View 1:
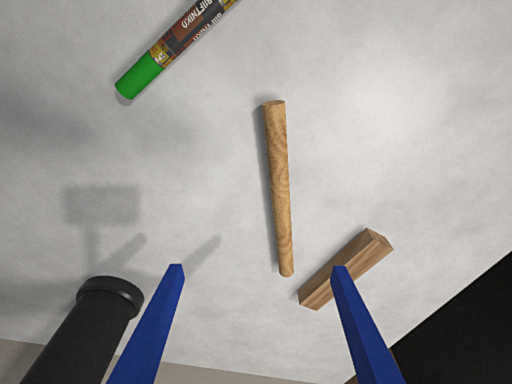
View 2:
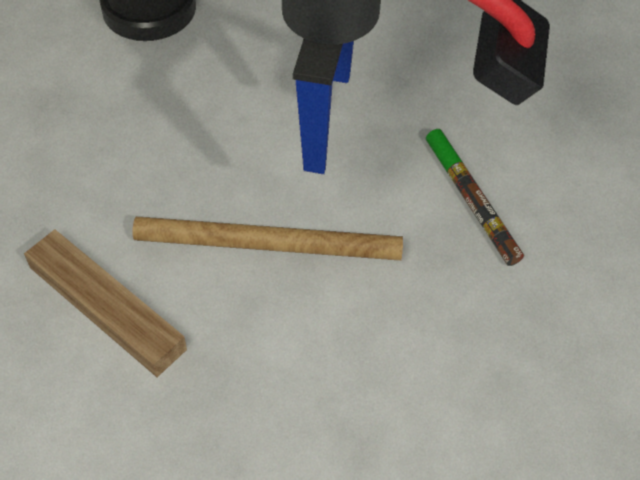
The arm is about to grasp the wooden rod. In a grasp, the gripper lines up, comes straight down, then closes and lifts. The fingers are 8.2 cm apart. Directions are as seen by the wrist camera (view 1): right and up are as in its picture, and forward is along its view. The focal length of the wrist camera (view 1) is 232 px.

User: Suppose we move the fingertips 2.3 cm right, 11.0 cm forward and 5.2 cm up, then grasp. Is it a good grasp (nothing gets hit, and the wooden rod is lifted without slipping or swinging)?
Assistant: Yes
